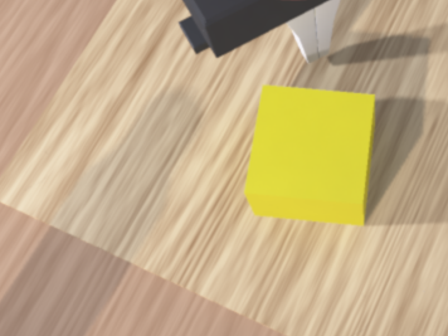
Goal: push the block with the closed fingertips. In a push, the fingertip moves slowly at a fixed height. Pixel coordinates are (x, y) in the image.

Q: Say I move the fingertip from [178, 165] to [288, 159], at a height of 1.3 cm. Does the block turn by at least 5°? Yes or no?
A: No
